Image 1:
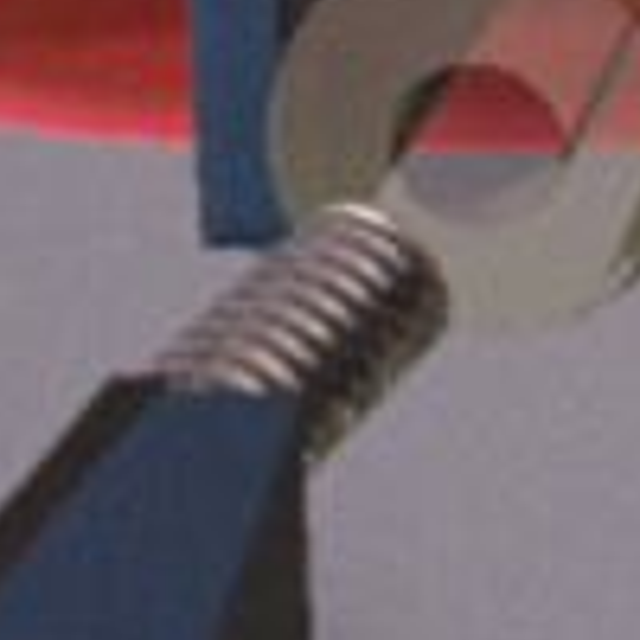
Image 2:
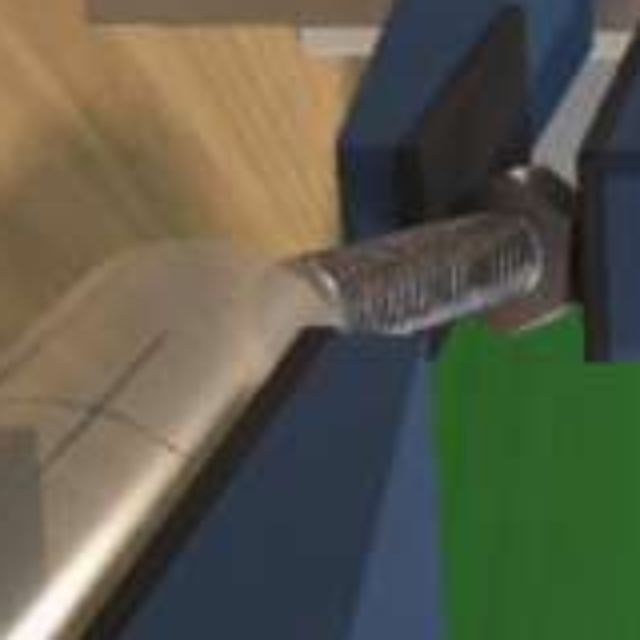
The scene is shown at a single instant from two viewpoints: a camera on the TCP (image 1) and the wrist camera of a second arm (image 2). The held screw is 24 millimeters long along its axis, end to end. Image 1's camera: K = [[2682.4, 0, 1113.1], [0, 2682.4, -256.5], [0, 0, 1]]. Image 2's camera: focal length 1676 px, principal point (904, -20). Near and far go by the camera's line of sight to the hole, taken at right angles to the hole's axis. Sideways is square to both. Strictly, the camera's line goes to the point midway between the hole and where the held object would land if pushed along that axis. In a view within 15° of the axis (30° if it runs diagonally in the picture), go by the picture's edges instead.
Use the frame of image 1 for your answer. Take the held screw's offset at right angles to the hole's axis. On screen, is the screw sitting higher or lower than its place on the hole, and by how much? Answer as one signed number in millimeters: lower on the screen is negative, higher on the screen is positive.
-0.6 mm
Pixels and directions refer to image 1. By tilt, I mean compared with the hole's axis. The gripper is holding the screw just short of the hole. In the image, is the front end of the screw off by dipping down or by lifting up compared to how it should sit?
up
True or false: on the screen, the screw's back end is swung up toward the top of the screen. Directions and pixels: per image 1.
False
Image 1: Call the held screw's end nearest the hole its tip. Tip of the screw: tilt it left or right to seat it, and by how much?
Left by 22°
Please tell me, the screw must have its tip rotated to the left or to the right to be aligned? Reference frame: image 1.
To the left.
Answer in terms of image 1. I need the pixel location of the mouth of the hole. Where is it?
(477, 147)
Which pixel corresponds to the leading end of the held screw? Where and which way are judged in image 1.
(379, 272)
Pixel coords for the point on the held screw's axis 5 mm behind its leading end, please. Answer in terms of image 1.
(280, 370)
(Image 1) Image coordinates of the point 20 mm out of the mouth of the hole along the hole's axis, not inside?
(302, 429)
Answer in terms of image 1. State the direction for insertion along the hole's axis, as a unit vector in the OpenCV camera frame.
[0.02, -0.25, 0.97]
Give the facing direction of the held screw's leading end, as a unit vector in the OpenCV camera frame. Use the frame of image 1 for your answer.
[0.38, -0.44, 0.81]
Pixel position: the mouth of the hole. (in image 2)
(205, 384)
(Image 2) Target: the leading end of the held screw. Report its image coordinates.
(292, 313)
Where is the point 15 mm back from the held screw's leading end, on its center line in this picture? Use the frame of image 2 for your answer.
(462, 266)
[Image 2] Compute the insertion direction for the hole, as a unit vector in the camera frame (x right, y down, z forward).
[0.00, 0.26, -0.96]
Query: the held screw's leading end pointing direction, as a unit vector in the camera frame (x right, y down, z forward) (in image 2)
[-0.35, 0.01, -0.94]
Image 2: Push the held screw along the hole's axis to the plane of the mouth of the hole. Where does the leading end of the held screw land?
(228, 396)
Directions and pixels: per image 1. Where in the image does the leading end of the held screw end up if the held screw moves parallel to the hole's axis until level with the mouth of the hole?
(448, 163)
